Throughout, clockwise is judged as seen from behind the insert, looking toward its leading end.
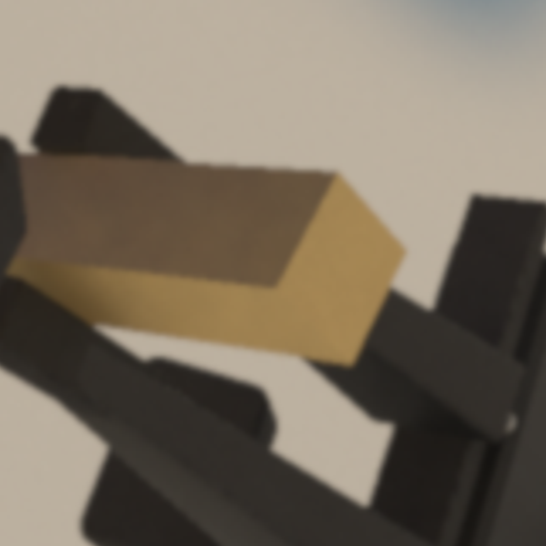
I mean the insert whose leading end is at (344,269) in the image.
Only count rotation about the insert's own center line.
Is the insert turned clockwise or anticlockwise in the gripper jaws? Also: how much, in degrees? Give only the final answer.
Anticlockwise, 9°
